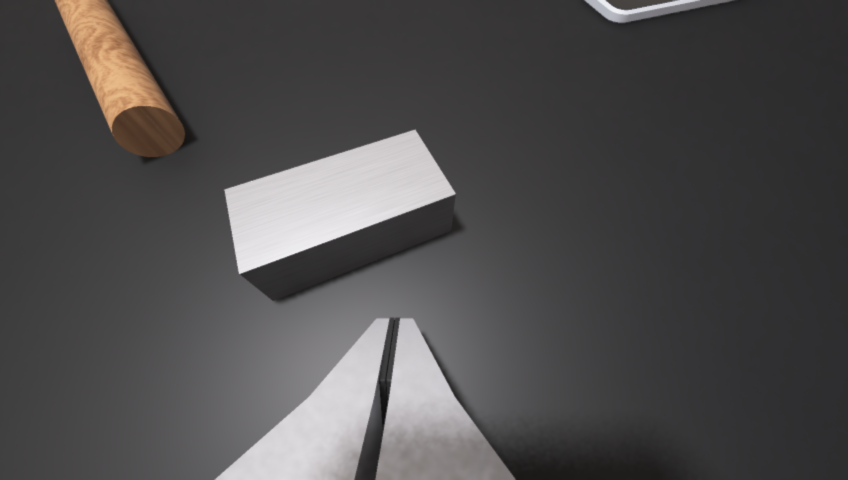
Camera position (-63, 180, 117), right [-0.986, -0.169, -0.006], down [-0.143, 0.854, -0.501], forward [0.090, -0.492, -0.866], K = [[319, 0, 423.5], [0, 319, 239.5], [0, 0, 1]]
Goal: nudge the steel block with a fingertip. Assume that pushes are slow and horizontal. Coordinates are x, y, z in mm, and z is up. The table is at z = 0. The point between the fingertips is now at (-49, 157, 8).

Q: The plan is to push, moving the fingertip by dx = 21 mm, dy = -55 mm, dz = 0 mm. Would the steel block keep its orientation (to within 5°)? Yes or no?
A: No
